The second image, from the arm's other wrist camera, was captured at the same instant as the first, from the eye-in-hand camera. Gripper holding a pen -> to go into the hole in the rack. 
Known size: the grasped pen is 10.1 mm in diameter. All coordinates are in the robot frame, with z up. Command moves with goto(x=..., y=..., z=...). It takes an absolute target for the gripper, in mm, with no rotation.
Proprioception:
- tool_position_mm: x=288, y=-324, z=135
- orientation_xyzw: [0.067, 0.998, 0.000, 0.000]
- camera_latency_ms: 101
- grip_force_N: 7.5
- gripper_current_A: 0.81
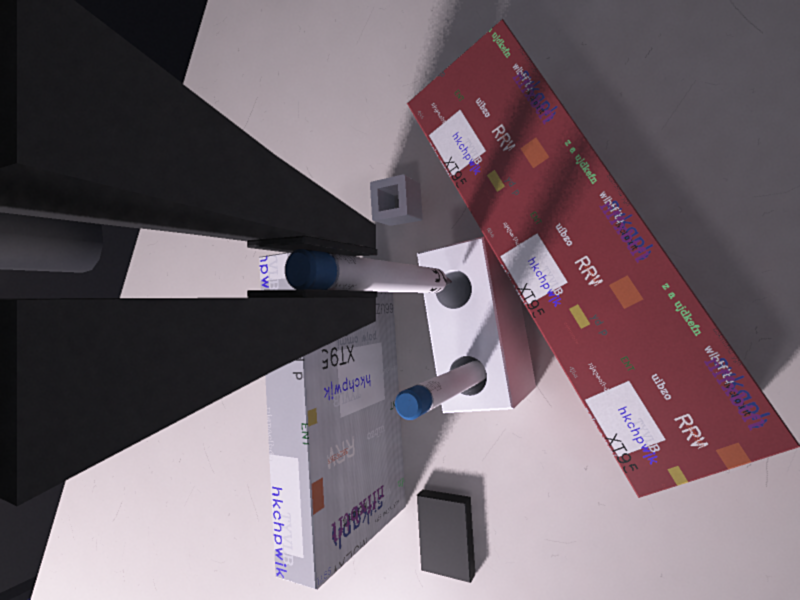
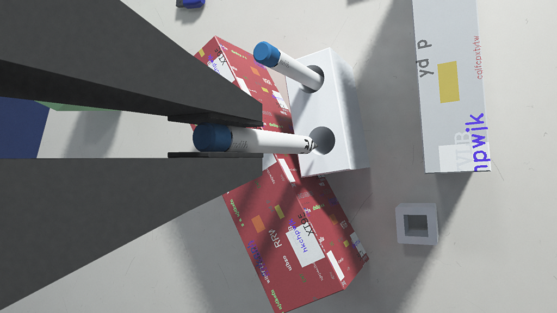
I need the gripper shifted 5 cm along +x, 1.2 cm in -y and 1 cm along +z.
goto(x=338, y=-336, z=145)
